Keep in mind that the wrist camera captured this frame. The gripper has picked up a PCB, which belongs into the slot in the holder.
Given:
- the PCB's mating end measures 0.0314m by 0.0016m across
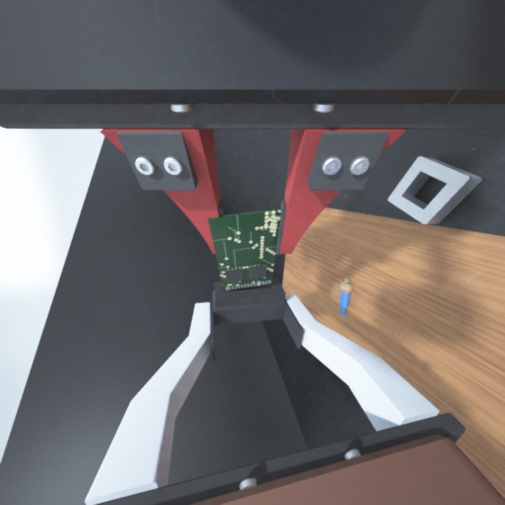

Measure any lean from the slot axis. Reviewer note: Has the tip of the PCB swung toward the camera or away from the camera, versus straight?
The tip has swung 19° away from the camera.
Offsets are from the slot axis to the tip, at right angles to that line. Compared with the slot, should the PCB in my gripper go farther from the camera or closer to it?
It should go farther from the camera.
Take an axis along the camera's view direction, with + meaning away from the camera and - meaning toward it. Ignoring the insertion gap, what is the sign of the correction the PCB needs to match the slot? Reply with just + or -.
+
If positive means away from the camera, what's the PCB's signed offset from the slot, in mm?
-4.6 mm
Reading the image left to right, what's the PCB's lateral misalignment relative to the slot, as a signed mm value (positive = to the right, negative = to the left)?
-1.4 mm
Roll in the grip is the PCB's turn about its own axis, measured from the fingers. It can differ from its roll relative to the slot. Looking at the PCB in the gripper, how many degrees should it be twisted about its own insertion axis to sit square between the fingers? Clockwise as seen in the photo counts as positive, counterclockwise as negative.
10°
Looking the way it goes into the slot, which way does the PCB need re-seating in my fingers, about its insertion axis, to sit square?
Clockwise
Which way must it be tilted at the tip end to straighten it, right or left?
left
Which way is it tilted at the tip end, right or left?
right
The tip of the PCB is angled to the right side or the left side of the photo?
It is angled to the right side.
